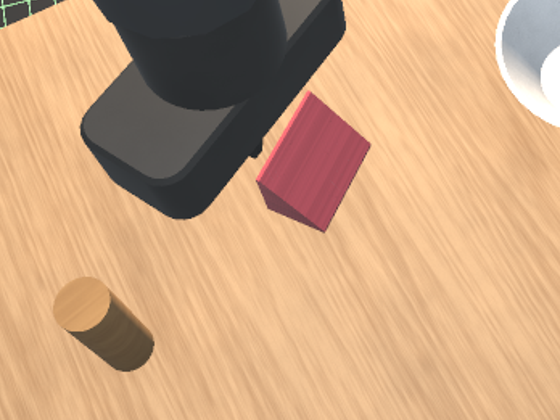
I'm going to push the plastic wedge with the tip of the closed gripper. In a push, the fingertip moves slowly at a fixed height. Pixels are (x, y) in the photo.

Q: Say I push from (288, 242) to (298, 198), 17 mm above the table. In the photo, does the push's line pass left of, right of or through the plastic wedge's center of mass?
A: Through it

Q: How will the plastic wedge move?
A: It slides along with almost no turn.
